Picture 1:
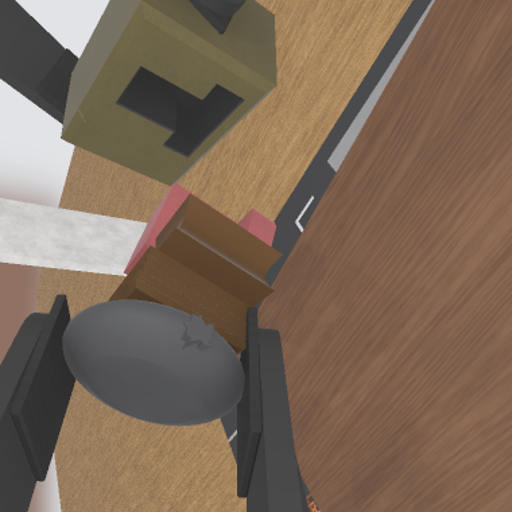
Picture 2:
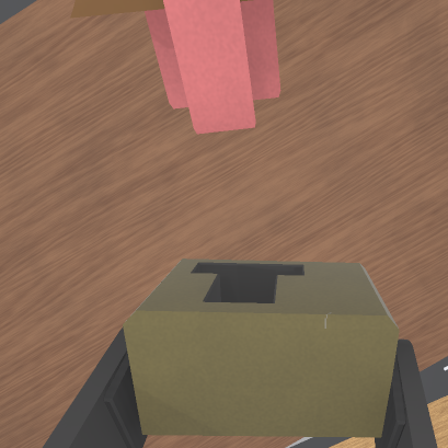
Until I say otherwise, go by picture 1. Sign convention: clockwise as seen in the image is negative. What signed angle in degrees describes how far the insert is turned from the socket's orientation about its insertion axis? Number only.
6

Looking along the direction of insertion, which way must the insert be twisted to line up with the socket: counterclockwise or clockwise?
clockwise

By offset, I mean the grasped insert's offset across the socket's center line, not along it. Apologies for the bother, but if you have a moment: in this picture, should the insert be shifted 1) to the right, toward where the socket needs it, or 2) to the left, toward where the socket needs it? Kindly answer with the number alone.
2

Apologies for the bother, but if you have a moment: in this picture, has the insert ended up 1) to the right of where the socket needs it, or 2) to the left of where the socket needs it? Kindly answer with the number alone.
1

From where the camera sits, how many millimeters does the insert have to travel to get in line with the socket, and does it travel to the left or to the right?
10.8 mm, to the left

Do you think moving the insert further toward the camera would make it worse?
No

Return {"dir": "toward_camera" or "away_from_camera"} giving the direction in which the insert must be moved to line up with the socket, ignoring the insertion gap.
{"dir": "toward_camera"}

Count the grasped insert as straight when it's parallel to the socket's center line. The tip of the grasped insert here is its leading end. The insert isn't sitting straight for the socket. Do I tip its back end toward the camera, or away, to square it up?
Away

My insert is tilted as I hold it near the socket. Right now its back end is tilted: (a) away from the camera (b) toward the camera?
b

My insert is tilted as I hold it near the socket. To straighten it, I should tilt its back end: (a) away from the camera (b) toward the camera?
a

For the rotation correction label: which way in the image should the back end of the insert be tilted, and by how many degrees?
Right, 14°

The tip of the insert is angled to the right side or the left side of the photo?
It is angled to the right side.

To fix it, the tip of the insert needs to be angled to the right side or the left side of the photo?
It needs to be angled to the left side.
